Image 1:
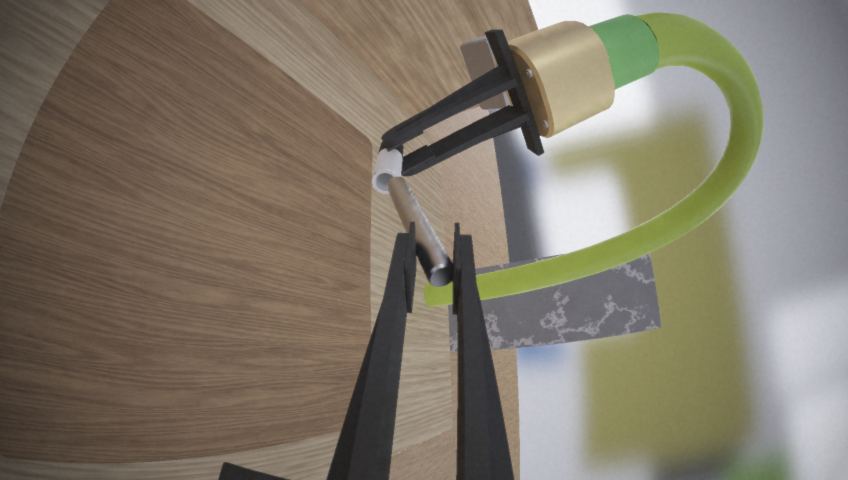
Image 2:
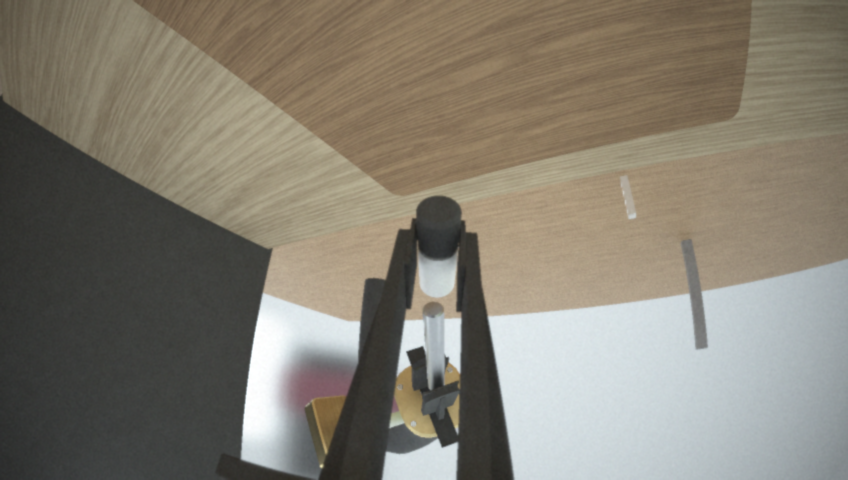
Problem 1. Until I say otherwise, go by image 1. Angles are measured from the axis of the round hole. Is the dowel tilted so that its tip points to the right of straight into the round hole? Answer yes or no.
no
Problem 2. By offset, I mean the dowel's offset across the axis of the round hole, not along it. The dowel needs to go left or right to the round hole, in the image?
Left
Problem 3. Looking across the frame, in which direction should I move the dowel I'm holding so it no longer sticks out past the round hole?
To the left.
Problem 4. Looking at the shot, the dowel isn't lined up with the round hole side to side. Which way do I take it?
Left
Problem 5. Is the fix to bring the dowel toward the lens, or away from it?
Away from the lens, 5.5 mm.
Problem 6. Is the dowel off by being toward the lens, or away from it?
Toward the lens, 5.5 mm.
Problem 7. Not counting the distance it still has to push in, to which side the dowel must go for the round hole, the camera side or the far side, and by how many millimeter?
To the far side, 5.5 mm.
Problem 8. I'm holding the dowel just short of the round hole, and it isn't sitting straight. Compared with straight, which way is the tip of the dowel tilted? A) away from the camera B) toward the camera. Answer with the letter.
A
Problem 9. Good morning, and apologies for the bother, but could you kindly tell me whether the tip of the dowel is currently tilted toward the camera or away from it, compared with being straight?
Away
